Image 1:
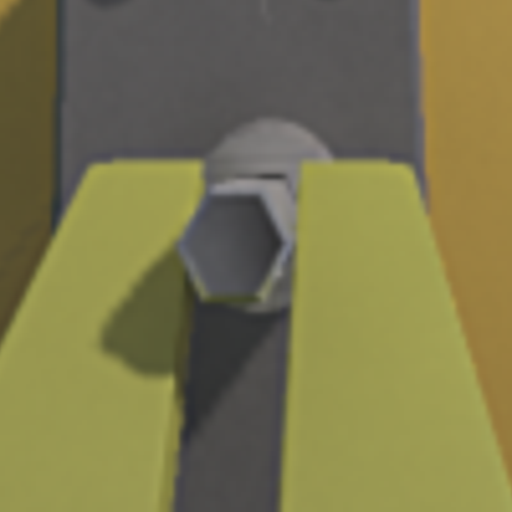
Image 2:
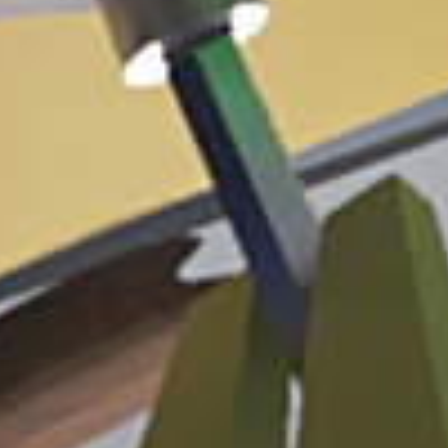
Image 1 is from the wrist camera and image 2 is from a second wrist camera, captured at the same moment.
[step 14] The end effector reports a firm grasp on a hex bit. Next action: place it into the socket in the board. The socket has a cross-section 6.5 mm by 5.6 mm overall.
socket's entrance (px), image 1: (260, 220)
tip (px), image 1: (260, 223)
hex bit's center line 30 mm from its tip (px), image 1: (235, 243)
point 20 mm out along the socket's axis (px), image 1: (236, 273)
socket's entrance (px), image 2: (197, 44)
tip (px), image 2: (198, 50)
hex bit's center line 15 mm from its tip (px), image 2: (289, 255)
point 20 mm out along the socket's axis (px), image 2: (308, 327)
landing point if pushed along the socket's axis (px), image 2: (196, 44)
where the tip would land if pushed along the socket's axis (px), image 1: (260, 222)

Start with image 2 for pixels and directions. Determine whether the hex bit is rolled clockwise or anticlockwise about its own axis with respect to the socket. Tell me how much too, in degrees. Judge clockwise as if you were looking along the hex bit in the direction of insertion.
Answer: clockwise, 2°

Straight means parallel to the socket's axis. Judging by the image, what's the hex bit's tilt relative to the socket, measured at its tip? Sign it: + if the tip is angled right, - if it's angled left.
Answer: -2°

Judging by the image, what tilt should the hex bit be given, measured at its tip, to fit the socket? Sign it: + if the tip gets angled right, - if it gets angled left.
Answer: 2°

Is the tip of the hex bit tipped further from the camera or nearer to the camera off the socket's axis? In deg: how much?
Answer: nearer, 6°

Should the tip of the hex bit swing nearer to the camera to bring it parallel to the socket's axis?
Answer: no
